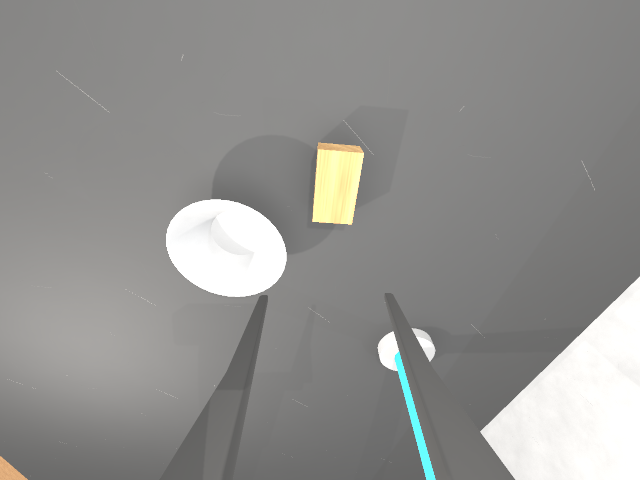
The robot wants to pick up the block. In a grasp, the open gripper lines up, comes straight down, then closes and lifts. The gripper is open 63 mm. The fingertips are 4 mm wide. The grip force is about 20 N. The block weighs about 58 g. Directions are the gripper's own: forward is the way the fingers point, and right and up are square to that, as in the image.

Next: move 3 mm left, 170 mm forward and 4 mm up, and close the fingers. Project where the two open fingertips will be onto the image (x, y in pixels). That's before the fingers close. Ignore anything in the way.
(289, 181) and (347, 181)

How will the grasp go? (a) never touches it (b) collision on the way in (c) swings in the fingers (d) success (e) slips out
b

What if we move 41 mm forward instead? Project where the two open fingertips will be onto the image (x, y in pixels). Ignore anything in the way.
(277, 253) and (371, 252)

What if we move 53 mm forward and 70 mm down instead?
(287, 313) and (361, 312)

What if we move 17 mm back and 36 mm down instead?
(270, 366) and (383, 364)

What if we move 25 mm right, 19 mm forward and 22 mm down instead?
(315, 300) and (413, 298)

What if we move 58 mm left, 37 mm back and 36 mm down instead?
(147, 405) and (275, 403)

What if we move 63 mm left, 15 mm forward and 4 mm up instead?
(161, 275) and (270, 274)

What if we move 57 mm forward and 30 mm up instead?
(276, 203) and (370, 202)

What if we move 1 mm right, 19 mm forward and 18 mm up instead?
(271, 249) and (382, 248)
